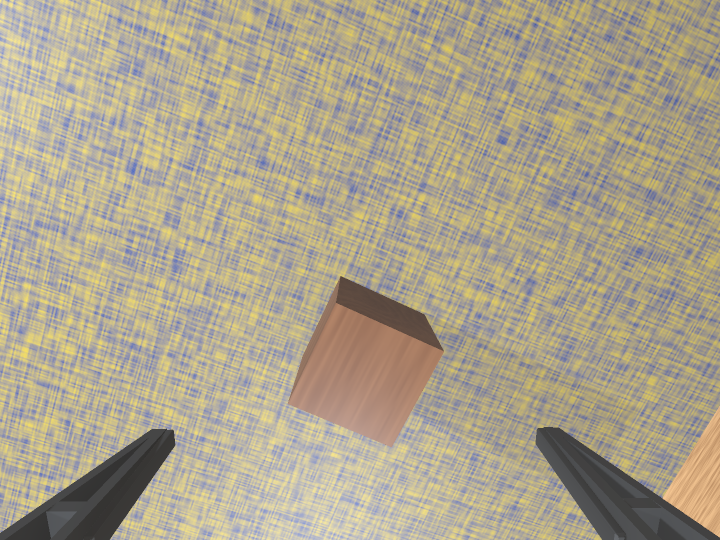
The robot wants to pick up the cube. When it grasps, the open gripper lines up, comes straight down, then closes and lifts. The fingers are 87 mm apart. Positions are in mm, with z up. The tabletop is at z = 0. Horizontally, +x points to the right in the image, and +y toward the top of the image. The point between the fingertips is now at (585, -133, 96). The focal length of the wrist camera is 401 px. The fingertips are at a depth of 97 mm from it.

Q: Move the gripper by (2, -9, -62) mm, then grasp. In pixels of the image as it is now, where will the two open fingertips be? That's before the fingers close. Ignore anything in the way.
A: (252, 361) and (470, 360)

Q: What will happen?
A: It's held firmly, and lifts cleanly.

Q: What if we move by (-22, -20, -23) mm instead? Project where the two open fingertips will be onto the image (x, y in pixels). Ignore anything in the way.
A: (141, 449) and (425, 448)

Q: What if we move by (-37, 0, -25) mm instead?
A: (90, 386) and (378, 385)

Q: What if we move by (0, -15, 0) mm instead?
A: (180, 490) and (529, 488)

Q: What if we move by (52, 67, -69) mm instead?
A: (378, 163) and (609, 164)
